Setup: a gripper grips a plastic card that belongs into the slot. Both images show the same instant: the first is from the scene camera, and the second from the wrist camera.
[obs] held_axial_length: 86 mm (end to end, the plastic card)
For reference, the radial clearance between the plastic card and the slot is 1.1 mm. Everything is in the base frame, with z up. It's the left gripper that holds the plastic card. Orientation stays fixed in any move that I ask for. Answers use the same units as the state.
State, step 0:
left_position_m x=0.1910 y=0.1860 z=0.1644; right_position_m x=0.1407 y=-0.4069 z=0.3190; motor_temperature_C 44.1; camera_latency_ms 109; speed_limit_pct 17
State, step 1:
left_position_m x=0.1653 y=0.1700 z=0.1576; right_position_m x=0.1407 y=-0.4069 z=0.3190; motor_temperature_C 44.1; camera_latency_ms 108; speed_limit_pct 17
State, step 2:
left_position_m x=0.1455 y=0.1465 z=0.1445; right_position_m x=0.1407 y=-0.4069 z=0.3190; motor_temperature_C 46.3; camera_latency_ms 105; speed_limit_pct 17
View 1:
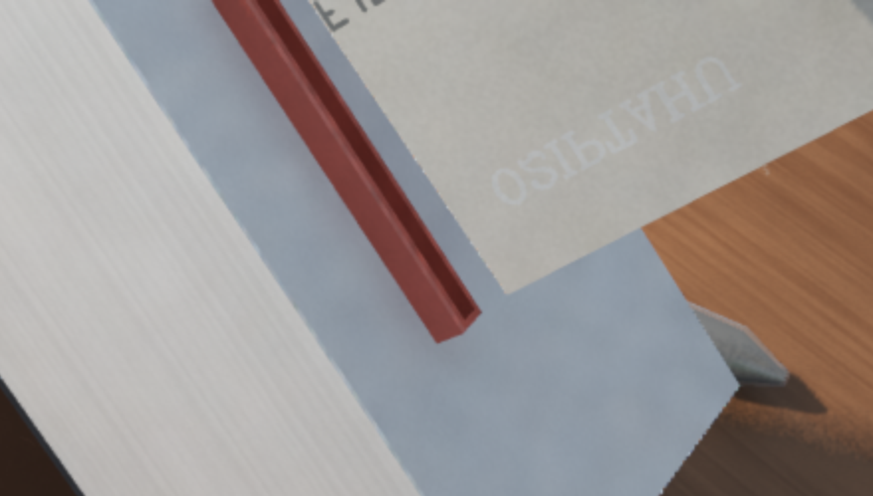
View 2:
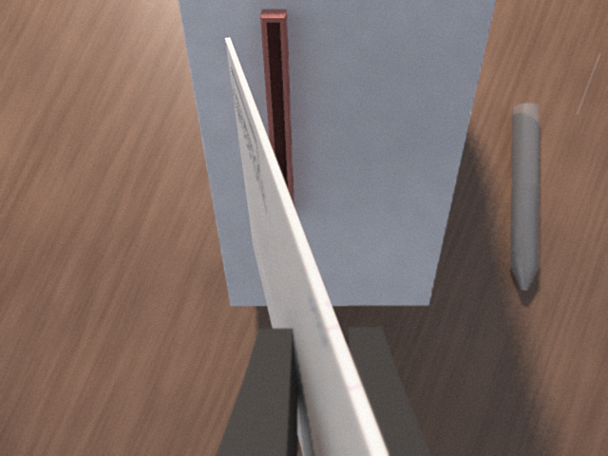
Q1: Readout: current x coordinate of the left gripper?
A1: 0.1455 m
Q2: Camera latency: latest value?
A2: 105 ms
